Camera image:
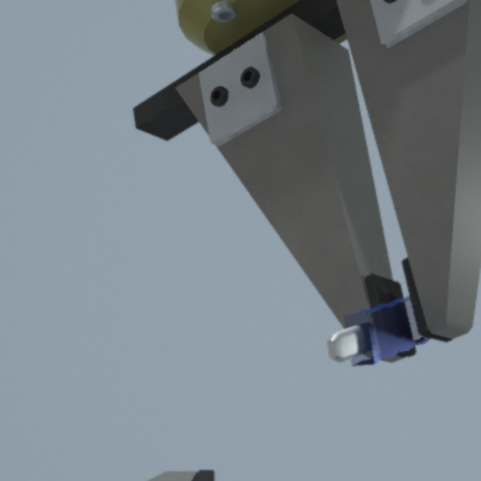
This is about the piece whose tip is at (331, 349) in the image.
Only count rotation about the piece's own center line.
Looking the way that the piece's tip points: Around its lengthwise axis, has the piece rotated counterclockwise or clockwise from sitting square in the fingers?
Counterclockwise
